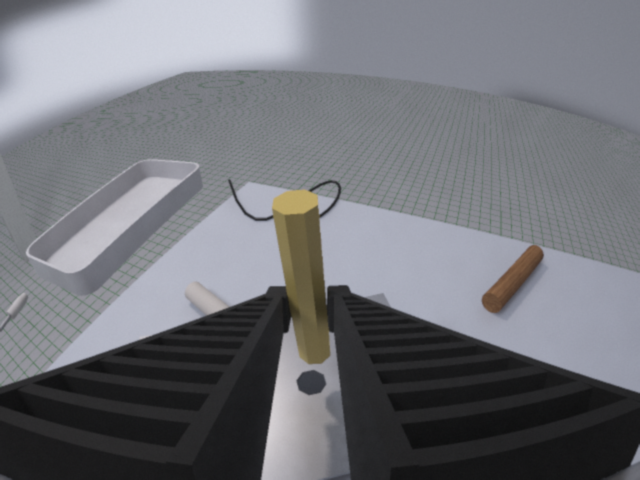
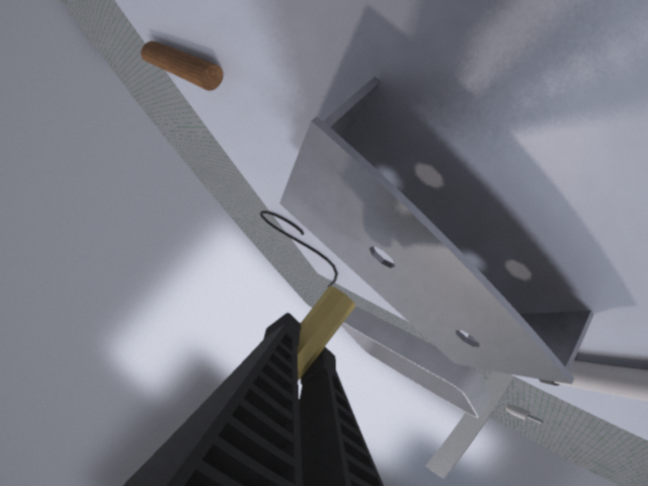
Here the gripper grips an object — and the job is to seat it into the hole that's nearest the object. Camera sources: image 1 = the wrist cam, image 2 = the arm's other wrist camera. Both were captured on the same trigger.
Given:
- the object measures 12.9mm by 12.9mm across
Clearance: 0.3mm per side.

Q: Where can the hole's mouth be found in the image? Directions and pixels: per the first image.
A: (311,382)
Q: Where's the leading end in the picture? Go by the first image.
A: (314,351)
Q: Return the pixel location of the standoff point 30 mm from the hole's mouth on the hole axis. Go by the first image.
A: (308,345)
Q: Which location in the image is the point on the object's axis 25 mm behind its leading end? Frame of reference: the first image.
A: (309,312)
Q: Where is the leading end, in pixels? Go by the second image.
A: (342,295)
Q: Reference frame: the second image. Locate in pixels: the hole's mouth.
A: (381,257)
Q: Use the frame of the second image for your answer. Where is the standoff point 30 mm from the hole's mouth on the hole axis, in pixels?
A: (338,309)
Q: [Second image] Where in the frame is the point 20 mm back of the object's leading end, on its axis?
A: (313,333)
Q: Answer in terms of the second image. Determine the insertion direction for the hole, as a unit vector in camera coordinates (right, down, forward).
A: [0.64, -0.72, 0.28]
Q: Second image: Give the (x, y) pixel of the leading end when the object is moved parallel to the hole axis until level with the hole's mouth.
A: (377,253)
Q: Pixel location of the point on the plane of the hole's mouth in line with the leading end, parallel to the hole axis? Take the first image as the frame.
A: (316,380)
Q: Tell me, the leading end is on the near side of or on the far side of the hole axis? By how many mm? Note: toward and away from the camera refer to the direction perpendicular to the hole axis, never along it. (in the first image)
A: Far side, 0.6 mm
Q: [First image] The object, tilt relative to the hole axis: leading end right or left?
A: Right
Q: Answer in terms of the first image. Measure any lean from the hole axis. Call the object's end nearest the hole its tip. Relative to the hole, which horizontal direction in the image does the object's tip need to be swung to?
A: Left
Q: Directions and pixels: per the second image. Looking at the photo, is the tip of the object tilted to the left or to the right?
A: To the left.
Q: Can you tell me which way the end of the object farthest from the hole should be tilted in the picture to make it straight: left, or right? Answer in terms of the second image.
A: Left
